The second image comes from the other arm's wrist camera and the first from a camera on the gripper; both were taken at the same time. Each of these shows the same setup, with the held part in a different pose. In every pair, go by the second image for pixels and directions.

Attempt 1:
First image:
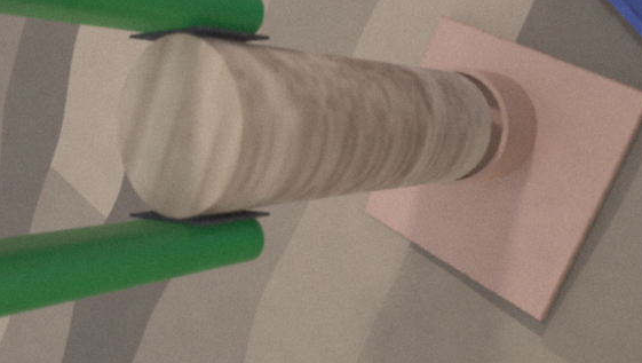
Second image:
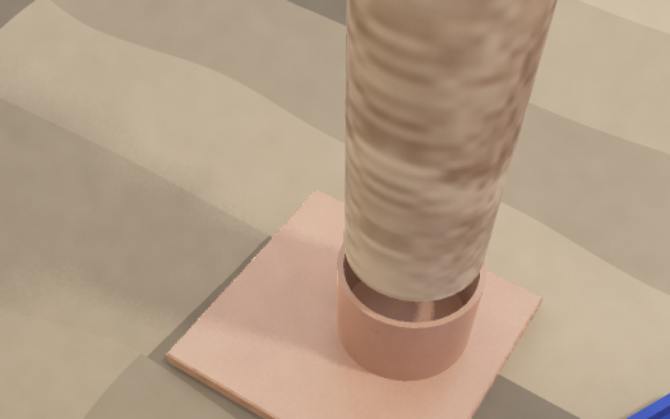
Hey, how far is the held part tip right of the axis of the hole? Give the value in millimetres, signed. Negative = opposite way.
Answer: 0
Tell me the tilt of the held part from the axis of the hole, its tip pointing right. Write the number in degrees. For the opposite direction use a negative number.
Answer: 0

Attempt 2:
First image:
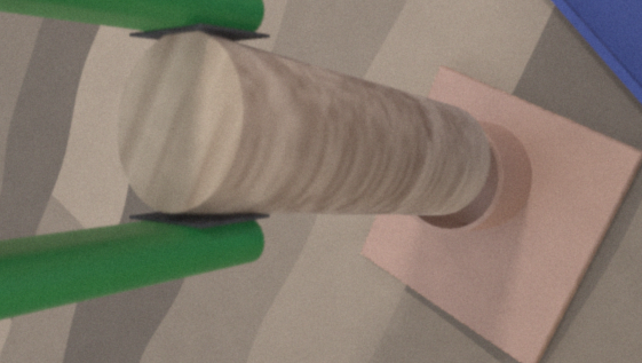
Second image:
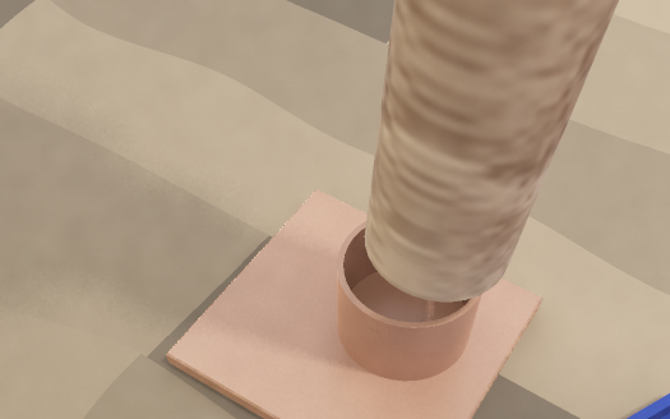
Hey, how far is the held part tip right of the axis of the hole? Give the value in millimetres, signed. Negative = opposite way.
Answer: 5
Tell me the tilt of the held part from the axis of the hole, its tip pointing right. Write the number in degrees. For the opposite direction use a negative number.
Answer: -3
